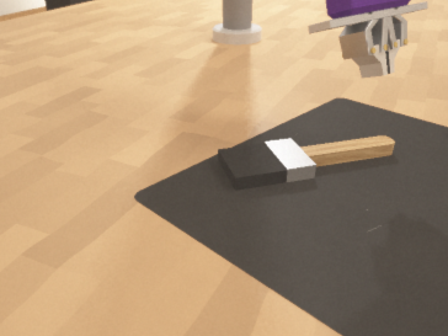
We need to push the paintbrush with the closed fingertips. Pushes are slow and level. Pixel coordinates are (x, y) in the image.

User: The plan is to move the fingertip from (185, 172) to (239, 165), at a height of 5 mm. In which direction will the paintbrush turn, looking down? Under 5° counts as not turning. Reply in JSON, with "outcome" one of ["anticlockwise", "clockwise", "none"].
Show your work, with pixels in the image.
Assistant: In the image, it goes mostly right.
The center of mass is at (295, 158).
The push's line passes through the center of mass.
Pushing right, through the center of mass, slides it with almost no turn.
Answer: {"outcome": "none"}
